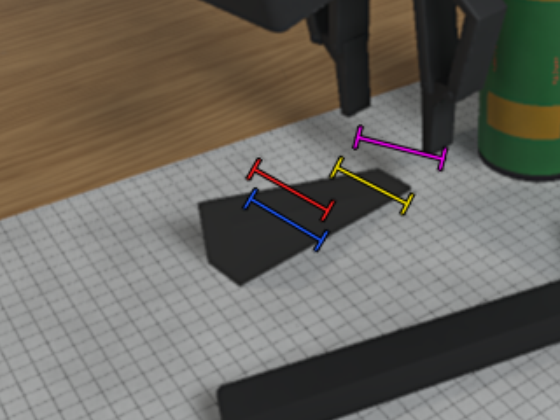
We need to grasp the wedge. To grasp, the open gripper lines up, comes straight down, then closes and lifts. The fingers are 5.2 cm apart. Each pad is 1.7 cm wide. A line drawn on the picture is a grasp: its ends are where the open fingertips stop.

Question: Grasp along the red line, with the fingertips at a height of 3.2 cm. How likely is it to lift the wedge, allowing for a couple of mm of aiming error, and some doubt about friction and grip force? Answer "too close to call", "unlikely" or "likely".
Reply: unlikely
